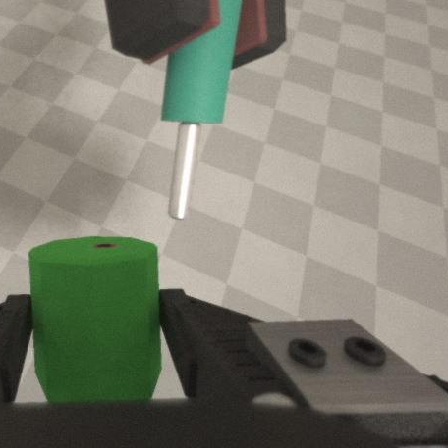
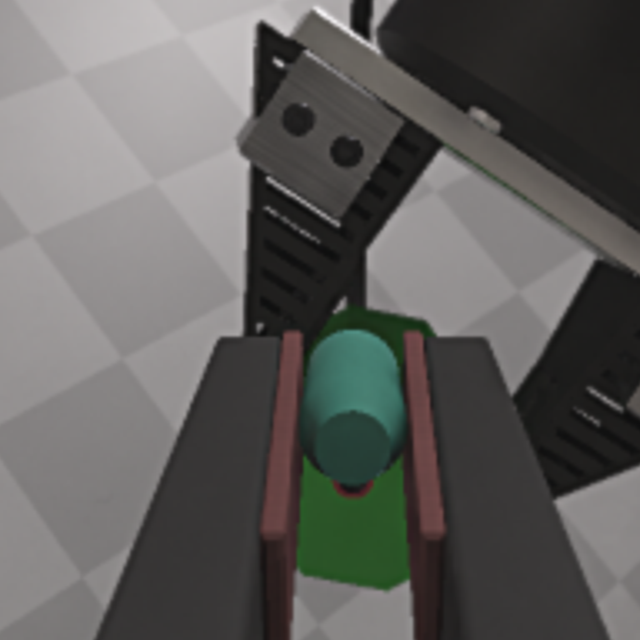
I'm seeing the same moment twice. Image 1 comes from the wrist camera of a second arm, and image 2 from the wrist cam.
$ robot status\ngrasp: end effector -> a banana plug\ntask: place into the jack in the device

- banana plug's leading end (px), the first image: (177, 217)
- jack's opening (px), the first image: (104, 245)
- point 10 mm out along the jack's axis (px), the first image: (102, 207)
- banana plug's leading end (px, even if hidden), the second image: (352, 346)
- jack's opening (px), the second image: (352, 480)
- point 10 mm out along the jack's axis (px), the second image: (351, 516)
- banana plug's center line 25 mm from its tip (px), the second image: (352, 387)
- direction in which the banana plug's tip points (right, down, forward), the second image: [0.00, -0.12, 0.99]
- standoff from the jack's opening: 8.8 mm
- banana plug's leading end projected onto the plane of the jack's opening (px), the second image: (353, 321)
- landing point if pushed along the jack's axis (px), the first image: (179, 262)

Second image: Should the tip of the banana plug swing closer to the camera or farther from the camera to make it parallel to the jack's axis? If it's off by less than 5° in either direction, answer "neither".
closer

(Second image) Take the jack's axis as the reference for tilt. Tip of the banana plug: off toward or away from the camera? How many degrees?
Away, 13°

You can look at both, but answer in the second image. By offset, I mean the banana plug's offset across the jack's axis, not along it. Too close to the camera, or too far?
Too close.

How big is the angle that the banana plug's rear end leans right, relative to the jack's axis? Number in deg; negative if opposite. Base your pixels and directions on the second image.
+1

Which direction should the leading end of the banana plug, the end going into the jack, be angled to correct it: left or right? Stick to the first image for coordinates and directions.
right
